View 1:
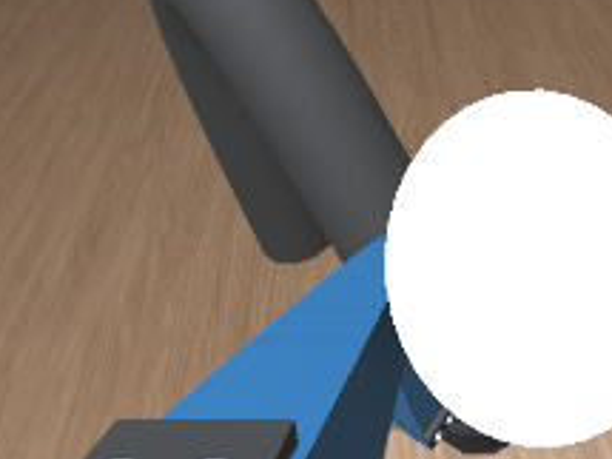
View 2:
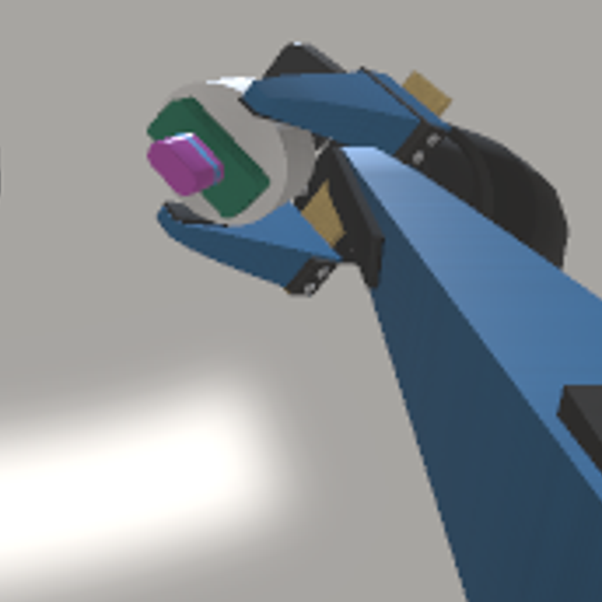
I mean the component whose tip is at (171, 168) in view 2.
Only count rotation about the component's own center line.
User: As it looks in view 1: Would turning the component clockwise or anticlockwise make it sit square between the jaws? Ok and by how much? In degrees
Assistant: 7 degrees clockwise
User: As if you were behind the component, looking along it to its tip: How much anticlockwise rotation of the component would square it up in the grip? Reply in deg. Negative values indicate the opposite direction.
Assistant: -7
